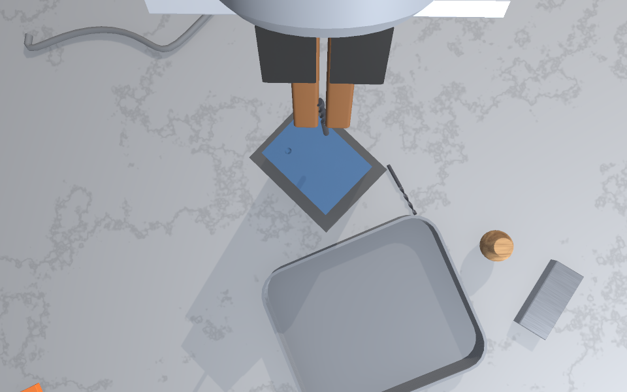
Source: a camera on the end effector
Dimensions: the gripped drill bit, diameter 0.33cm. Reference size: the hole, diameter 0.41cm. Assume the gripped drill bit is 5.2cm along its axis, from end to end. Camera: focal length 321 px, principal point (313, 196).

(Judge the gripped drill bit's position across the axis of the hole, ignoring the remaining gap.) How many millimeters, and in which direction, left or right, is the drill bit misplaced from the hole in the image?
23.4 mm, right

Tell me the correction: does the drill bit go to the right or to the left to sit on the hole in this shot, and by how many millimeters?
To the left, 23.4 millimeters

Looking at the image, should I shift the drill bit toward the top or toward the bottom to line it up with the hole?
Shift it toward the bottom of the image.

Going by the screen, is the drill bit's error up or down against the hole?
The error is up on the screen.

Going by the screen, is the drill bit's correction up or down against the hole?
The correction is down on the screen.

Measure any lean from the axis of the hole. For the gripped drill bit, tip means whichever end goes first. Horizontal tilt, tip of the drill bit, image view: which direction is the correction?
Left
